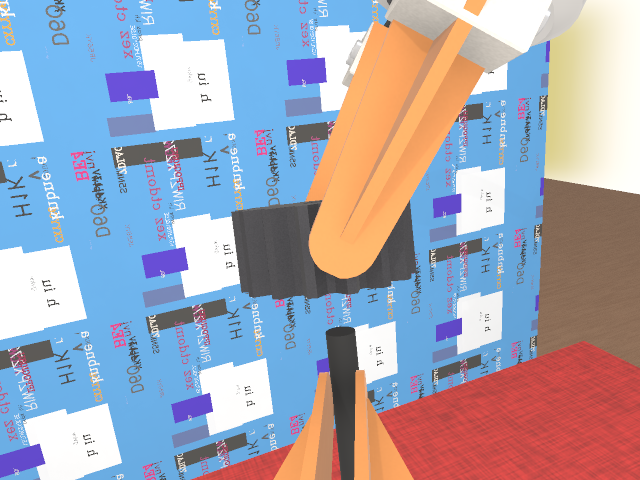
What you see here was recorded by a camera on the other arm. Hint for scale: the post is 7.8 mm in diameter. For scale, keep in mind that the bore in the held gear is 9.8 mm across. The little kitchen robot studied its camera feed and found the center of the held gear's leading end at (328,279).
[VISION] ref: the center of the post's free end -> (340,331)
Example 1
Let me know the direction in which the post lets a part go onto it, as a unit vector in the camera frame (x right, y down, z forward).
[0.10, 0.98, 0.15]

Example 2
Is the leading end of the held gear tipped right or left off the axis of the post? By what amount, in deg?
0 degrees

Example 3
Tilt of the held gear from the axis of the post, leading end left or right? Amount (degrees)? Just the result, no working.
0 degrees

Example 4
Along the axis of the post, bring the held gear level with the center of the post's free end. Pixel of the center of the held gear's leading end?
(333,325)

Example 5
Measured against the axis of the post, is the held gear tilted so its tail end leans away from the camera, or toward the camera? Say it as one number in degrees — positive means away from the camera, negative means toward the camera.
3

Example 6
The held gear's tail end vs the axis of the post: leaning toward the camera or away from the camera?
Away

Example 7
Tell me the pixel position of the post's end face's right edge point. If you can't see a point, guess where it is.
(355,329)

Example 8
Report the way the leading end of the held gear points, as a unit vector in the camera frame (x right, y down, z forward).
[0.11, 0.99, 0.10]

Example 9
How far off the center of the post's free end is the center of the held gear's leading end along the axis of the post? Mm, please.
13.0 mm

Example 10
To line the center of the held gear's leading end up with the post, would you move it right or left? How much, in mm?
Right, 1.7 mm

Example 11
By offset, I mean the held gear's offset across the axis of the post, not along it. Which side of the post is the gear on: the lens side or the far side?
the far side
